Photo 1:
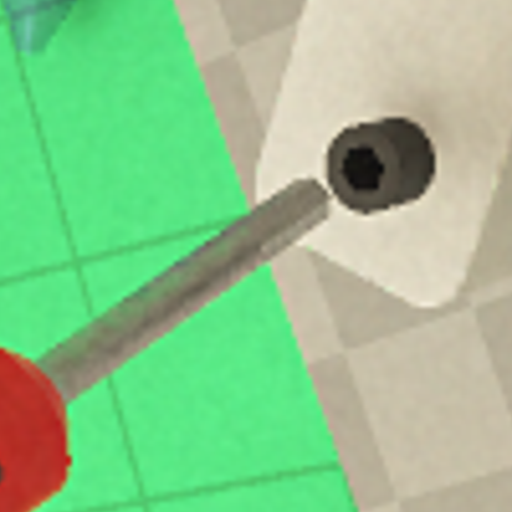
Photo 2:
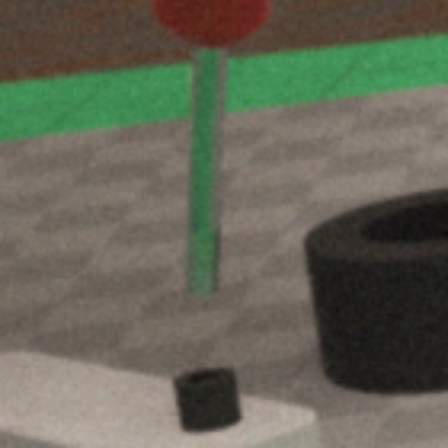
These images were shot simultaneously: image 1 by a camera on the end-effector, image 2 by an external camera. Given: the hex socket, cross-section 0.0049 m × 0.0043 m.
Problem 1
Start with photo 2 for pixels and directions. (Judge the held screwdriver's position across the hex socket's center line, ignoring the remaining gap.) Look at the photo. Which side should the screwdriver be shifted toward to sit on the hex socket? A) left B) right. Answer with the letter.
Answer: A

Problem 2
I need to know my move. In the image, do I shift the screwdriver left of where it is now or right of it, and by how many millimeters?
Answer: Left of it, 1.7 mm

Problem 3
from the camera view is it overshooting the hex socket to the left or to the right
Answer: to the right

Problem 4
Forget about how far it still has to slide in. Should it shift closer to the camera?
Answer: Yes

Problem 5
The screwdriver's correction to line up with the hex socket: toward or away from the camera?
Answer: Toward

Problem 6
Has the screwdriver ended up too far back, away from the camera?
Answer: Yes

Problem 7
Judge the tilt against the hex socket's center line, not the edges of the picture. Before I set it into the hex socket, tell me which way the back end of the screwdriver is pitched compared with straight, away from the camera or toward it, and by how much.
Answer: Toward the camera by 17°

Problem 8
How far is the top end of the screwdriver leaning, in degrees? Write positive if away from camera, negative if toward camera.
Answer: -17°

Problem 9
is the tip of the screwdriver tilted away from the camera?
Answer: yes

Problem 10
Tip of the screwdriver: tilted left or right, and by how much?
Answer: Left by 10°

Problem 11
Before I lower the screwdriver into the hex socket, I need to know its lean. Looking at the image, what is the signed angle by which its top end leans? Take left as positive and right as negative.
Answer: -10°
